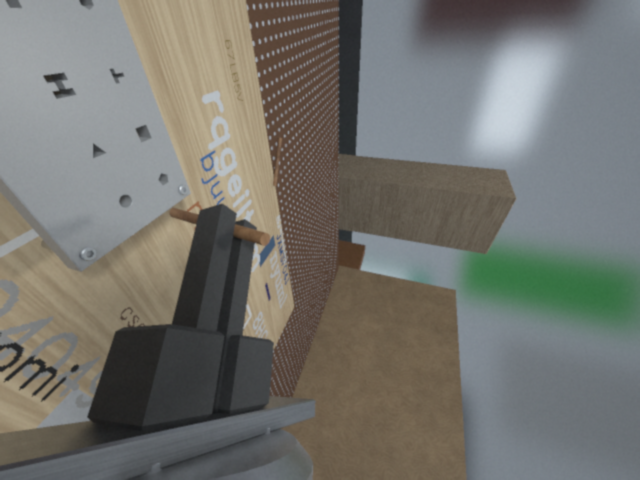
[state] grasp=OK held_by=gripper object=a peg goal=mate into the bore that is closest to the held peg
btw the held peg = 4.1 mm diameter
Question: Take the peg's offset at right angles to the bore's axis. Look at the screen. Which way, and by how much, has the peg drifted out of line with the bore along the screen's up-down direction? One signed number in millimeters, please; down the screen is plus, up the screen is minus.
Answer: +1 mm
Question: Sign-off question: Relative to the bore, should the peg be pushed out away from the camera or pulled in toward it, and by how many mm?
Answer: Out away from the camera, 2 mm
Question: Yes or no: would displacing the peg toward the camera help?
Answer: No
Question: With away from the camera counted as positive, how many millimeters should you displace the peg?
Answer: 2 mm
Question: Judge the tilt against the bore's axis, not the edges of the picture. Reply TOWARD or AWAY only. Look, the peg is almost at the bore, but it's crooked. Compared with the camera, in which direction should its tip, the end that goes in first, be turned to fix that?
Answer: TOWARD
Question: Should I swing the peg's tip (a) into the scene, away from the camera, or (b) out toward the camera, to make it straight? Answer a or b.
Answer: b
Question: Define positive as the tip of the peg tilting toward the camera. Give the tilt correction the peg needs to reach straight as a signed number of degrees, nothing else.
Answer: 17
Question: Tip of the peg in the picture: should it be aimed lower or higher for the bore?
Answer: lower
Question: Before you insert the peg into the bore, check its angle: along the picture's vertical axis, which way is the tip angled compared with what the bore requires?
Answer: Up
